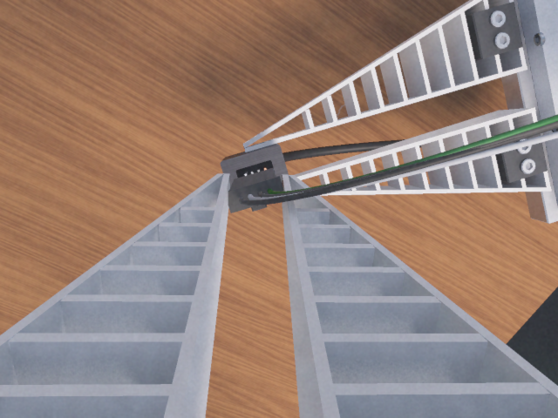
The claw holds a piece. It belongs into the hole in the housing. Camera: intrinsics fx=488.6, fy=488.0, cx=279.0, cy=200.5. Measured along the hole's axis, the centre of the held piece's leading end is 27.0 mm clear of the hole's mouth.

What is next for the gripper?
It's lined up and straight, so guide it straight in.

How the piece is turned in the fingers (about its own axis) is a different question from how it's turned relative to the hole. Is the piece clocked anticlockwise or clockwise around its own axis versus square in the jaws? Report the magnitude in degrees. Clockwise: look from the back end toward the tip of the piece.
17.5° anticlockwise

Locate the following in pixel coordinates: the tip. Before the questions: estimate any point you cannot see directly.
(255, 181)

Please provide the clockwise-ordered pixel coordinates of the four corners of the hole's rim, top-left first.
(235, 170), (271, 159), (275, 174), (239, 184)

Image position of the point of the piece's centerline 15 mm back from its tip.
(255, 187)

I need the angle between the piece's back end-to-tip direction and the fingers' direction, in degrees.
14.7

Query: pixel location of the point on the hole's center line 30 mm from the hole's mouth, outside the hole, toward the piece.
(255, 182)

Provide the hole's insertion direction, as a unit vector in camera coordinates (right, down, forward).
[-0.05, -0.16, 0.99]

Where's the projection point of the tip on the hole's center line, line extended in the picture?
(255, 180)

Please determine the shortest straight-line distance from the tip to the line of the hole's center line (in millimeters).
0.1
